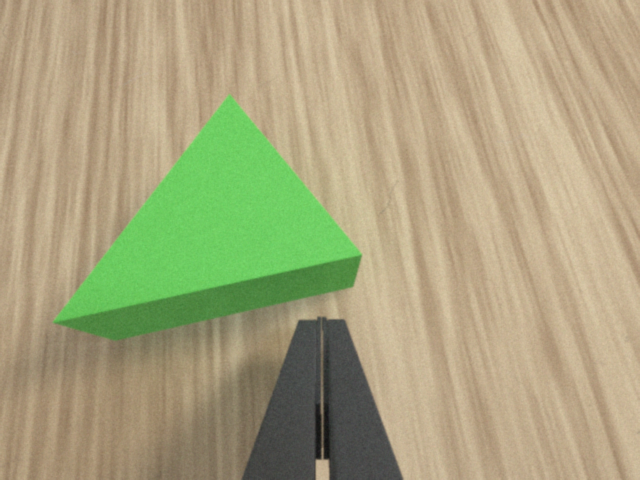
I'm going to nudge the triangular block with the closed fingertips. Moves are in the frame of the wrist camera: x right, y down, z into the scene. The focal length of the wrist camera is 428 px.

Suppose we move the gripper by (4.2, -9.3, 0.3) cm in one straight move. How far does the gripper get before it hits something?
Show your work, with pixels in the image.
Path of the gripper's tip: (321, 339) to (469, 11)
Height above the table: 1.5 cm to 4.4 cm
After 1.5 cm, a finger hits the triangular block at (322, 270).
Answer: About 1.5 cm
